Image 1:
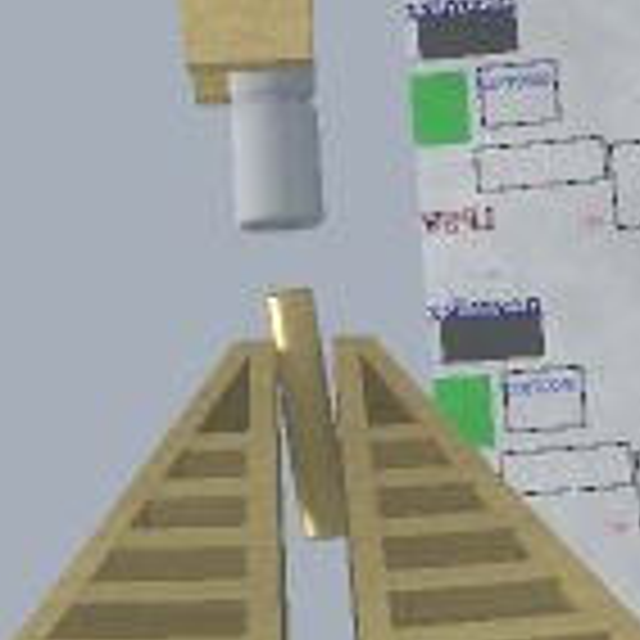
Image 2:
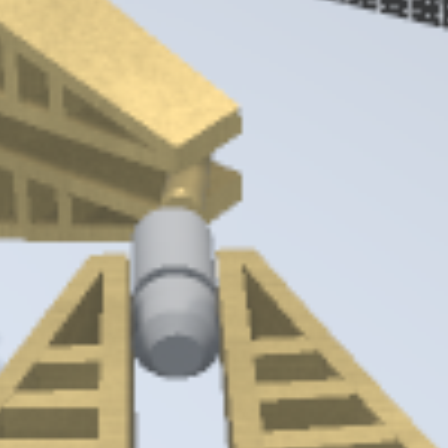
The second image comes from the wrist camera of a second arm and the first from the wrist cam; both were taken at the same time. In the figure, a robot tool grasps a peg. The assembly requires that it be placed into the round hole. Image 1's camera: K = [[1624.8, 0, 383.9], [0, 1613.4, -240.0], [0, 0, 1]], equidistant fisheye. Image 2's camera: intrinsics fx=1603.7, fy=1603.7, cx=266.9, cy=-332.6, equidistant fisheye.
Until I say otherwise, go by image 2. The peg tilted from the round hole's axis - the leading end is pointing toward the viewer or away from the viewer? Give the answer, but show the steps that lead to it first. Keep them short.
Leading end at (180, 210)
10 mm back along its center line: (188, 176)
If it were straight, that would be at (178, 170)
The difference has a component of 6.0 px away from the viewer
At about 6.38 px/mm, that's 6.0 / 6.38 = 0.9 mm
Its rear end leans asin(0.9 / 10) = 5° that way, so its leading end points toward the viewer
=> toward

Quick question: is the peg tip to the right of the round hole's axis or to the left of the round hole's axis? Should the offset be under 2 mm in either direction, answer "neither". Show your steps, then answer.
Leading end at (180, 210), round hole at (172, 238)
Gap along the axis ≈ 7.2 mm
Pushed straight in, it lands at (182, 241)
Its miss has a component of 10.0 px to the right
Scale that way ≈ 8.16 px/mm
Offset = 10.0 / 8.16 = 1.2 mm
=> neither
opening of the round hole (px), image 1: (280, 225)
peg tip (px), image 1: (288, 289)
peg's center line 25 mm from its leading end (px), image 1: (323, 507)
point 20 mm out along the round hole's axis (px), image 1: (290, 402)
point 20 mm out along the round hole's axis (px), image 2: (168, 157)
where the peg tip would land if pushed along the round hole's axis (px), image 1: (284, 227)

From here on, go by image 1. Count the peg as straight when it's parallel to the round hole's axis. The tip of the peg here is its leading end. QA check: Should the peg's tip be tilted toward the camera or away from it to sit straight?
The tip should be tilted 7° away from the camera.

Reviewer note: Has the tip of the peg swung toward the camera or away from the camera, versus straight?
The tip has swung 7° toward the camera.
